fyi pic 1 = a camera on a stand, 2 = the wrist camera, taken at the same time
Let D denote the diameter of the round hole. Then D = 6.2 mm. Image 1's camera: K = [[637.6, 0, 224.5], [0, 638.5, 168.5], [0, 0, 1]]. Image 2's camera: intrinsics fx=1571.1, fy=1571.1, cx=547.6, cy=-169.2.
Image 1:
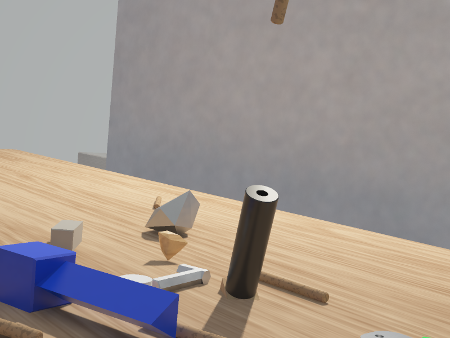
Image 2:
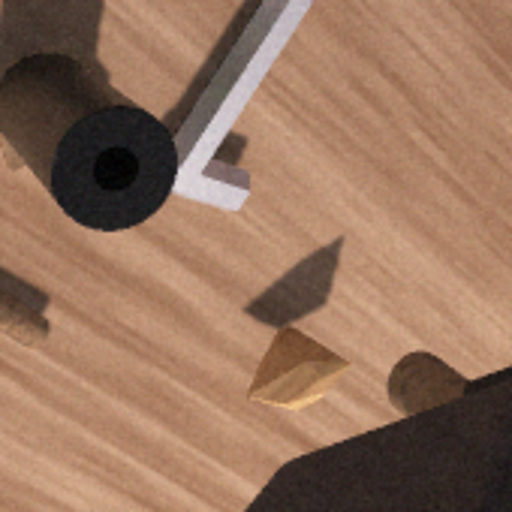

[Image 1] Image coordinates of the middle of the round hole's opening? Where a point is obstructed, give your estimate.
(262, 193)
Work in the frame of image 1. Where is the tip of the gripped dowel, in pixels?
(276, 22)
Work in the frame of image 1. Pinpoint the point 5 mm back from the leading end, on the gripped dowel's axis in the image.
(279, 11)
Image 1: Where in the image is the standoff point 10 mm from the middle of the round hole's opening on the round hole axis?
(266, 175)
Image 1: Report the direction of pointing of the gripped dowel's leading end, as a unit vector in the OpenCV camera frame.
[-0.20, 0.85, 0.50]
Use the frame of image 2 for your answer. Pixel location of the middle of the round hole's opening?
(116, 169)
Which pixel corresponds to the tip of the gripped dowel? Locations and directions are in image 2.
(414, 381)
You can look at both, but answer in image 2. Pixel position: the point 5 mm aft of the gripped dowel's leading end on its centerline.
(433, 396)
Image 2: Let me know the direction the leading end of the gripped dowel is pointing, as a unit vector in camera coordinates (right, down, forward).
[-0.41, 0.05, 0.91]
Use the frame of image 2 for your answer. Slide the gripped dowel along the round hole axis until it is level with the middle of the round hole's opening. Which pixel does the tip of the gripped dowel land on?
(193, 196)
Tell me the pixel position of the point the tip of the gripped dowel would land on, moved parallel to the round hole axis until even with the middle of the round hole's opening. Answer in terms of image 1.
(243, 184)
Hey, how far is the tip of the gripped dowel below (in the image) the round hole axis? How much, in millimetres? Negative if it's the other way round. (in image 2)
4.8
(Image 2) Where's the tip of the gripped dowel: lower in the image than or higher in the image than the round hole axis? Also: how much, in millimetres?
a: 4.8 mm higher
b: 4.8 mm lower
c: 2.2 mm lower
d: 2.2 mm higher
b
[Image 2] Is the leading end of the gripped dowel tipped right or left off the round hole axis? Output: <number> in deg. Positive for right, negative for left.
2
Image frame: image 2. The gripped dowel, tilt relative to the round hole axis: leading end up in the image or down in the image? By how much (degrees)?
Down, 3°
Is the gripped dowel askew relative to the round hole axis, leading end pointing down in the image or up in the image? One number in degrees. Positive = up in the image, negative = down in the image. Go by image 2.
-3
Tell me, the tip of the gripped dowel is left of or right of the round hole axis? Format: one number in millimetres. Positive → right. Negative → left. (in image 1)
-10.4
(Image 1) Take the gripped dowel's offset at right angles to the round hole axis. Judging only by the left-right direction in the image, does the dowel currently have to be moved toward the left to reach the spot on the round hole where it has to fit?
No
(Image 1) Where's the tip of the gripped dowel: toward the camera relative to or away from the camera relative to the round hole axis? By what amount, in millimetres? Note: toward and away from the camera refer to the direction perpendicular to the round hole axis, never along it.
Away, 5.2 mm
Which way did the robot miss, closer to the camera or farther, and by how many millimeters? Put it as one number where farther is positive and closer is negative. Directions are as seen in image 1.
+5.2 mm
